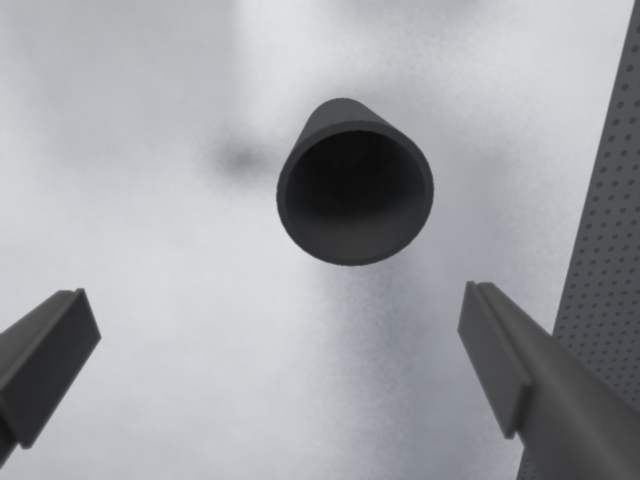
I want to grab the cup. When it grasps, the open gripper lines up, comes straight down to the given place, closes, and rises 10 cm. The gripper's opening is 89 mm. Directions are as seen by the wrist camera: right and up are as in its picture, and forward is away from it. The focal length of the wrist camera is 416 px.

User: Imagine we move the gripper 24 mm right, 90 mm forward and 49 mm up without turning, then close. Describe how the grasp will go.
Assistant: It's held firmly, and lifts cleanly.

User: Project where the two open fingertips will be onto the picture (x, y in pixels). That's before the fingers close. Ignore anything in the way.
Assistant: [253, 172] and [447, 169]

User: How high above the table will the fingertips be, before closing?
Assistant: 61 mm
